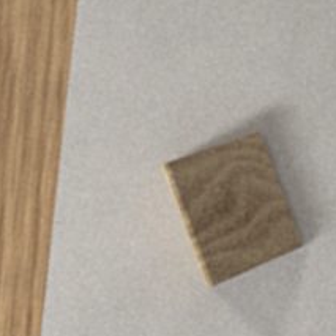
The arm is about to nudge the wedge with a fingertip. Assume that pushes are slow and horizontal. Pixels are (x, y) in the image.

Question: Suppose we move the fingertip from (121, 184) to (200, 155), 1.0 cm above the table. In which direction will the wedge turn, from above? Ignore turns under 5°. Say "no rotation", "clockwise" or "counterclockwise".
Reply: clockwise
